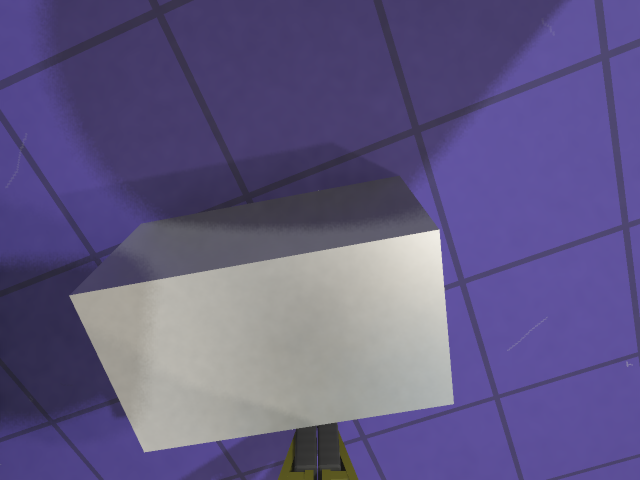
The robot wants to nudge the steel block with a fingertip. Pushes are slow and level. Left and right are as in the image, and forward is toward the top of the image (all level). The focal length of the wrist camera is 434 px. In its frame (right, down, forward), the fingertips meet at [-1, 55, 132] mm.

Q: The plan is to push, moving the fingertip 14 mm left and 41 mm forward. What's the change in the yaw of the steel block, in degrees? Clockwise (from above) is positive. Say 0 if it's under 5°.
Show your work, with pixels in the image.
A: The push goes from [316, 420] to [263, 303].
In the image, it goes mostly up.
The center of mass is at [280, 304]. Projected to the push's height, it's at [283, 280].
The push's line passes left of the center of mass.
Pushing up, left of the center of mass, turns it clockwise.
Answer: 16
